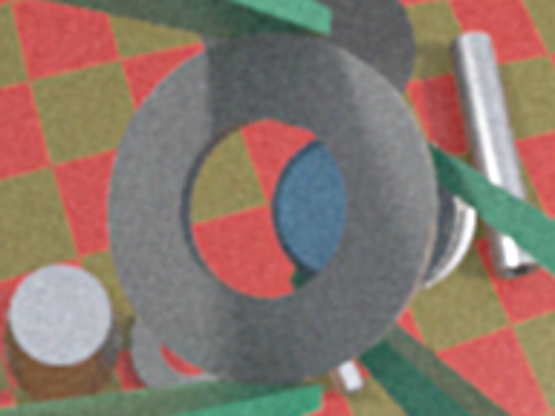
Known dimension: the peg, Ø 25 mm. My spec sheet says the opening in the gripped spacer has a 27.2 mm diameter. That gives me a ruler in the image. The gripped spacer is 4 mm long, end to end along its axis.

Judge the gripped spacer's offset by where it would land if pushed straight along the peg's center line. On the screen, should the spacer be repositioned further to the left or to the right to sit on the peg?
It should be repositioned further to the right.
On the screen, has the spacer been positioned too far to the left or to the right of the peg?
It has been positioned too far to the left.
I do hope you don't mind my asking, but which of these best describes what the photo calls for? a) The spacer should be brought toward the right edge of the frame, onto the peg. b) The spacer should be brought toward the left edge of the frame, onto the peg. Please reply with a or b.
a
